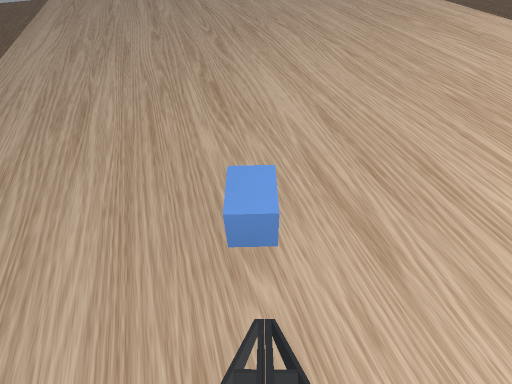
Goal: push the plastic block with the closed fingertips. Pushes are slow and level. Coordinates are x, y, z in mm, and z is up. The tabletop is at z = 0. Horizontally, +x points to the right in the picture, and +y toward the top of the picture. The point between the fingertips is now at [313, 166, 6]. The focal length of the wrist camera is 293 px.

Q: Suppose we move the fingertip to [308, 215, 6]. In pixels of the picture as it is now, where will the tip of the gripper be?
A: [254, 227]

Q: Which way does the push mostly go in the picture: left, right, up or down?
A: up

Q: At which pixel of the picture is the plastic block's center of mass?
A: [252, 205]

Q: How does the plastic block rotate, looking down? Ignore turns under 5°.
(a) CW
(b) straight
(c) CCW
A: b

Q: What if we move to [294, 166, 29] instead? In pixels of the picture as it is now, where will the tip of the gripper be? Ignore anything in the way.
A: [210, 300]
